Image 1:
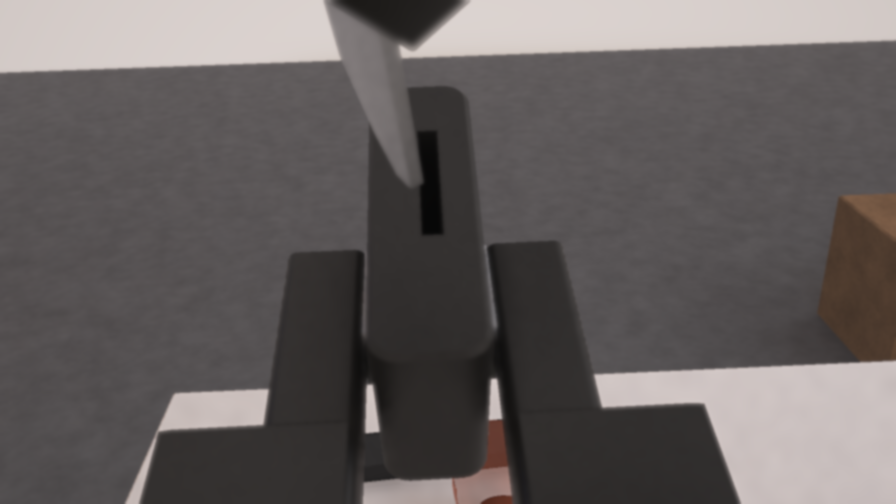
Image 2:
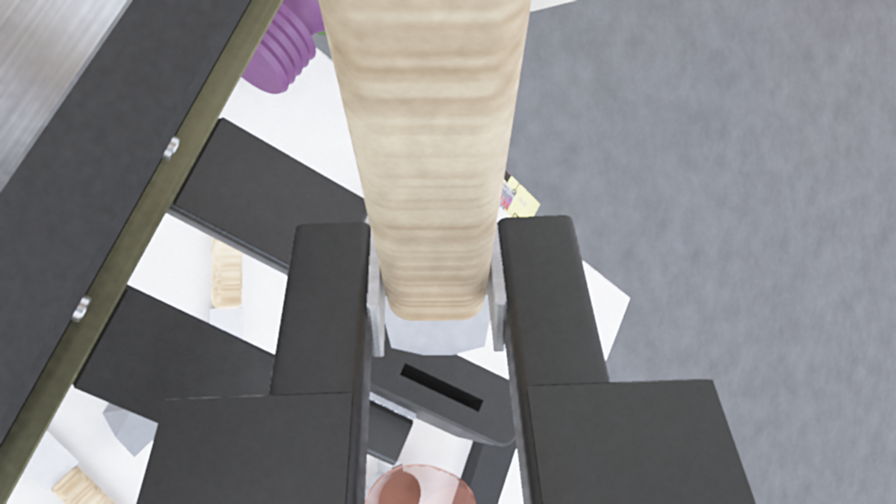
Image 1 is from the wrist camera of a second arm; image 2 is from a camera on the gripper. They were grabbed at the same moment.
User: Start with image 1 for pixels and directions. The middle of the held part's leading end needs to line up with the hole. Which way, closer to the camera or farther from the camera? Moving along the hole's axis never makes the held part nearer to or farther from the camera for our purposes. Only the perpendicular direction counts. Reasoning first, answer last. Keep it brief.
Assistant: Image 1: tip at (388, 152), hole at (429, 179)
Image 2: tip at (438, 353), hole at (442, 387)
Let g be the gap along the axis, d the offset away from image 1's camera, and s the offset to the right in image 1
s ≈ -4.8 mm
In image 1 it looks 3.2 mm out along the axis: 0.72 g + 0.69 d + 0.02 s = 3.2
In image 2 it looks -1.0 mm out along the axis: 0.29 g + 0.89 d - 0.35 s = -1.0
Solving: g = 10.9 mm, d = -6.5 mm
Answer: Farther
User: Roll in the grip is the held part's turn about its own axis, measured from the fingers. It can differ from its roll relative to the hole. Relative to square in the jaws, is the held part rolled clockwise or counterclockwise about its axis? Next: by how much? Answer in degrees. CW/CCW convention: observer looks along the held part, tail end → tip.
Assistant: 2 deg clockwise
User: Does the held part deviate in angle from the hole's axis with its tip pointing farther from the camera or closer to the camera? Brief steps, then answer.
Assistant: If it were straight, the held part would be seen about 48° from end-on
It's seen about 28° from end-on
Its tail end leans 48 - 28 = 20° closer to the camera, so its tip points farther from the camera
Answer: Farther
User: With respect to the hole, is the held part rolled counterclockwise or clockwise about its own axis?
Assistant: Counterclockwise
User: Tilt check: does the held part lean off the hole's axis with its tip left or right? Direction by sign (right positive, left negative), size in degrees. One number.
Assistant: 4
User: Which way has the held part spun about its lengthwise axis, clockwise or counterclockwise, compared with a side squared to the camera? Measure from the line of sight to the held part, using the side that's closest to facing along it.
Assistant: Counterclockwise
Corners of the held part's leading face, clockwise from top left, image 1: (374, 133), (379, 130), (402, 172), (397, 175)
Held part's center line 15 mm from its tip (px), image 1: (370, 80)
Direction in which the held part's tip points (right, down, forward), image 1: [0.05, 0.36, 0.93]
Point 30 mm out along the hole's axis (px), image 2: (491, 389)
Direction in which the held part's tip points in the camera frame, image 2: [0.00, 0.34, 0.94]
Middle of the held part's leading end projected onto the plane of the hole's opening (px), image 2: (423, 354)
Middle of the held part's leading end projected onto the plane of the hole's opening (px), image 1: (394, 218)
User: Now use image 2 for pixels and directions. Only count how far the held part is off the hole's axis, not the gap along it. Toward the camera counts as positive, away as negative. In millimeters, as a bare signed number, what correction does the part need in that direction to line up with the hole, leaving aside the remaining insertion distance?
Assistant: -3.9
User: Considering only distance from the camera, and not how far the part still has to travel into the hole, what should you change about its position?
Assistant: Move it farther from the camera
